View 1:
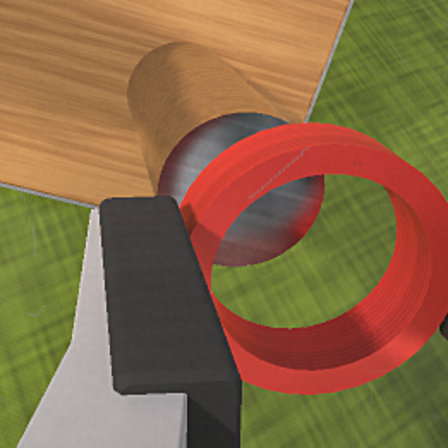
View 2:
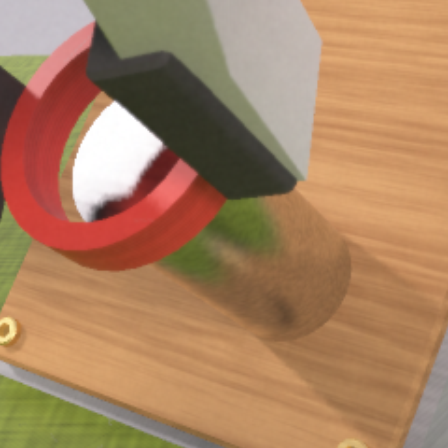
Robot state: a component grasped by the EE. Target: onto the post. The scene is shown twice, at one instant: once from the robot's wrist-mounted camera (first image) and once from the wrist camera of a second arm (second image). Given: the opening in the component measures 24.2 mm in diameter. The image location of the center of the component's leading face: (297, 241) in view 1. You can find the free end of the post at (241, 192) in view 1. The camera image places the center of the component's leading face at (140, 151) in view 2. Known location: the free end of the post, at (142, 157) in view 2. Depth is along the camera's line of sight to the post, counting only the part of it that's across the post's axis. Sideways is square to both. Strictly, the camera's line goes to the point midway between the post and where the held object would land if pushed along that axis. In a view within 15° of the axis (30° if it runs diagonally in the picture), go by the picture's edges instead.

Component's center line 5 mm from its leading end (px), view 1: (314, 267)
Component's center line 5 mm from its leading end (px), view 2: (115, 131)
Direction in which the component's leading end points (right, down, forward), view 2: [0.43, 0.30, 0.85]
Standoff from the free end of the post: 6.8 mm
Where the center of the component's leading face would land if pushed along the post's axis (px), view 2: (171, 176)
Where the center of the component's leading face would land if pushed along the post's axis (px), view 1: (276, 213)
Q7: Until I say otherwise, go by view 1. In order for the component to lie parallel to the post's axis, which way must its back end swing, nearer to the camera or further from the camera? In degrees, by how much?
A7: 0°
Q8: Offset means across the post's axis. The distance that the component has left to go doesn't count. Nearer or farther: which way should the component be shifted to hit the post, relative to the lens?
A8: Nearer
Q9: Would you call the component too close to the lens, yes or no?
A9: No
